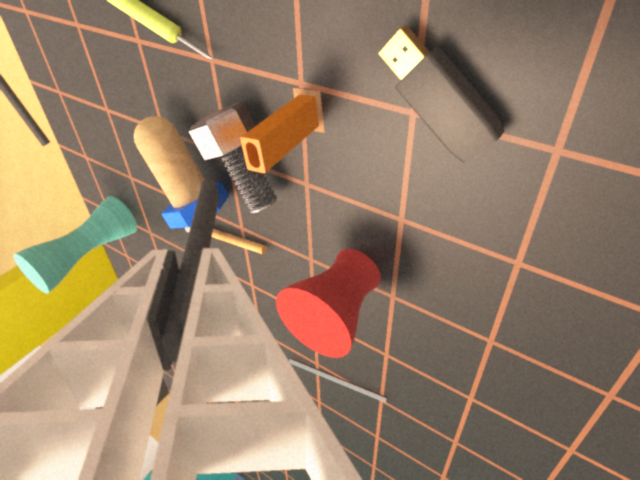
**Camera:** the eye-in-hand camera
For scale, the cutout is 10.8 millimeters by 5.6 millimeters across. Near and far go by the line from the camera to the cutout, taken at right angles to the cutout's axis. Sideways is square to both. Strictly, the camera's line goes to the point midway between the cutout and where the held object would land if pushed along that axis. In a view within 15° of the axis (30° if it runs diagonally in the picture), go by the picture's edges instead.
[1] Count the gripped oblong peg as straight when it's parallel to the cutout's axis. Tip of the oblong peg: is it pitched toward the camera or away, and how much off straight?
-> Away, 27°
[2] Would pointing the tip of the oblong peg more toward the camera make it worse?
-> No
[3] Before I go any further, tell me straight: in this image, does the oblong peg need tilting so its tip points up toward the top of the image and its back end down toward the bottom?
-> No
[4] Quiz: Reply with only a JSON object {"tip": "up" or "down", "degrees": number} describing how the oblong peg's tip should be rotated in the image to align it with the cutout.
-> {"tip": "down", "degrees": 20}
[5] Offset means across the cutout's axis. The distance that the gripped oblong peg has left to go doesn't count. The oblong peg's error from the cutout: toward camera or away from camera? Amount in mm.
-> Toward camera, 1.3 mm.
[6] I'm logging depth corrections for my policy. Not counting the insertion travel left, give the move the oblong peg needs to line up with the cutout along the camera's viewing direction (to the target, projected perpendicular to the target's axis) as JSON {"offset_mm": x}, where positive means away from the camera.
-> {"offset_mm": 1.3}
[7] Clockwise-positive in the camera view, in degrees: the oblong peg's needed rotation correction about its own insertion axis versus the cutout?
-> -7°
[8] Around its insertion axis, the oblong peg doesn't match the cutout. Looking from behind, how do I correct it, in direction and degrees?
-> Counter-clockwise by 7°
